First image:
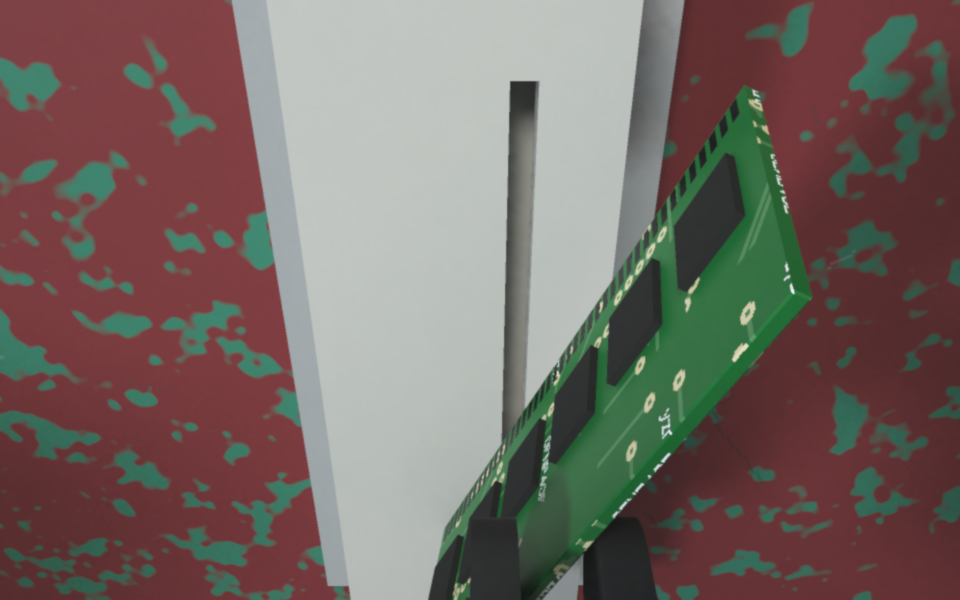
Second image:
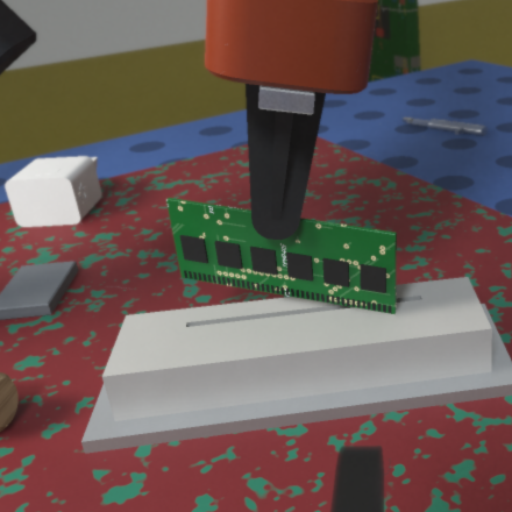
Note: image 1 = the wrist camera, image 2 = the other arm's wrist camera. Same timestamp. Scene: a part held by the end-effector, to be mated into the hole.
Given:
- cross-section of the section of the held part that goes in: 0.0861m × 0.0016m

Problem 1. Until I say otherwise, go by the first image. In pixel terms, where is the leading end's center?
(565, 358)

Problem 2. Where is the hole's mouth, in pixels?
(514, 377)

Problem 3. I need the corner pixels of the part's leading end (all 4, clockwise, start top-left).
(732, 100), (746, 107), (458, 523), (449, 520)

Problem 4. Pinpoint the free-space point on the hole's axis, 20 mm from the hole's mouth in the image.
(520, 483)

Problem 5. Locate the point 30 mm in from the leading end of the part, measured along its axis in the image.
(547, 546)

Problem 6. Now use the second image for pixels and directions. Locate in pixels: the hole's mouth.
(306, 310)

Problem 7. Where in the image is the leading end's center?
(286, 294)

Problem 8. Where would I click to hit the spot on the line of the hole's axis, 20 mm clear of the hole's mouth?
(300, 263)

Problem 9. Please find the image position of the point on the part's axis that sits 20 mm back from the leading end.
(282, 251)

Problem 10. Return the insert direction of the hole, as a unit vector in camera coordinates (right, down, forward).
[0.04, 0.89, 0.45]

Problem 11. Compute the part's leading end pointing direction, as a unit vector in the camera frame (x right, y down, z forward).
[-0.03, 0.82, 0.57]

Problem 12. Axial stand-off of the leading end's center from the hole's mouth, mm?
4.4 mm

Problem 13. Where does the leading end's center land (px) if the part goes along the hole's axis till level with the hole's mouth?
(287, 304)

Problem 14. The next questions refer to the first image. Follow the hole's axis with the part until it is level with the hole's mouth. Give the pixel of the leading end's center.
(562, 338)

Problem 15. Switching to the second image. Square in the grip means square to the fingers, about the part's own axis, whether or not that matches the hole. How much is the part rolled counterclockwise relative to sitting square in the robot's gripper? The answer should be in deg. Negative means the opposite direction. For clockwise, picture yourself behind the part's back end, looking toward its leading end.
-23

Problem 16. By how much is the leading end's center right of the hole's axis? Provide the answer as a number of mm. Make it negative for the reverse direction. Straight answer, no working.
-6.6

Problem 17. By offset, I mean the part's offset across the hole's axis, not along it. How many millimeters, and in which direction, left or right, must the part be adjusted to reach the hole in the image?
6.6 mm, right

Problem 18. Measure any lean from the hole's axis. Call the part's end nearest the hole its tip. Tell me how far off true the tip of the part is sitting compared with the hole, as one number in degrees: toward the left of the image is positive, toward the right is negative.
2°

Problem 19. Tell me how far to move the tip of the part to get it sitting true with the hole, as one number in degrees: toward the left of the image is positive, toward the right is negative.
-2°

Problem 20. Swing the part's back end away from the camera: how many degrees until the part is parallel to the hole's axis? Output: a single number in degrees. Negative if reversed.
9

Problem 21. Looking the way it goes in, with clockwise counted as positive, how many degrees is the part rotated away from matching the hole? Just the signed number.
+23

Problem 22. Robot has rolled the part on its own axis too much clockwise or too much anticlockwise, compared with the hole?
clockwise

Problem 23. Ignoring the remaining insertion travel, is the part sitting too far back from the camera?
Yes.

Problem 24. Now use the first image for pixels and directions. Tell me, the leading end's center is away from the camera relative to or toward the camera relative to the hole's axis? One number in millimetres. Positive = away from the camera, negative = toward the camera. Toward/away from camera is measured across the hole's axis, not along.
-6.2
